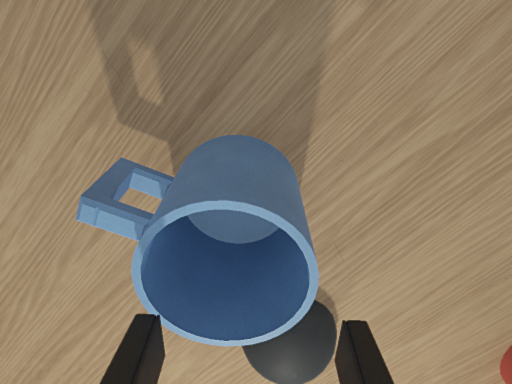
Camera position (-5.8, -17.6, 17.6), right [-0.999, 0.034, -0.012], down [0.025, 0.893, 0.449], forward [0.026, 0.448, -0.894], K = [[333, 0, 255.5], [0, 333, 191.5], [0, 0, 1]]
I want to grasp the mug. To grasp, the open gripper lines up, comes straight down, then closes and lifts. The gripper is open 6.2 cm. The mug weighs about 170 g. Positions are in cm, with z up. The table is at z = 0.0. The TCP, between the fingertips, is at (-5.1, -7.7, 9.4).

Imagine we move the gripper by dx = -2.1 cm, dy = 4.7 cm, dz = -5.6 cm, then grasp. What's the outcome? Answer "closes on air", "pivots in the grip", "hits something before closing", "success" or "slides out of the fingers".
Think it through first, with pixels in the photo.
Open fingertips: (238, 310) and (348, 313)
Their height above the table: 3.9 cm
Way in: clear.
Between the pads: nothing. They close 0.8 cm to the side of it.
Answer: closes on air

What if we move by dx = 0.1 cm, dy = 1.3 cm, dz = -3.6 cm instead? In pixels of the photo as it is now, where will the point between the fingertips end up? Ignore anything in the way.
(250, 292)

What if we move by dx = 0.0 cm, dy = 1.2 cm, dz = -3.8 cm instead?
(253, 287)
